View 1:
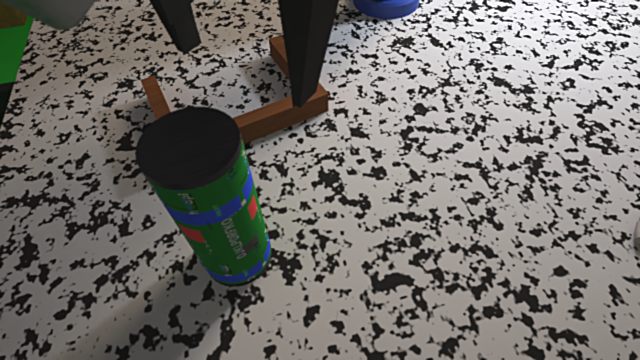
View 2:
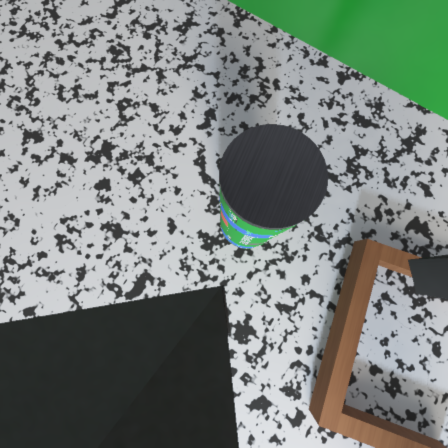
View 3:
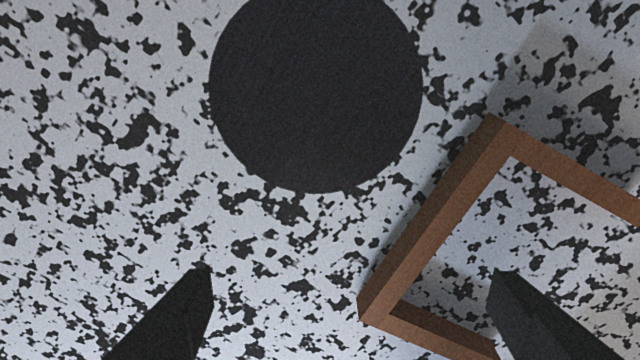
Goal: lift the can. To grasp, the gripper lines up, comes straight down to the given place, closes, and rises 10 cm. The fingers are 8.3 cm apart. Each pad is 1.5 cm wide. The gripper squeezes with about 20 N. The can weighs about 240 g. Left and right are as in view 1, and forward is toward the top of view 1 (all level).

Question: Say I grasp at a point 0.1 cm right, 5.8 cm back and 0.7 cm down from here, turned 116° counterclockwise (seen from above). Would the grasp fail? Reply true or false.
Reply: true
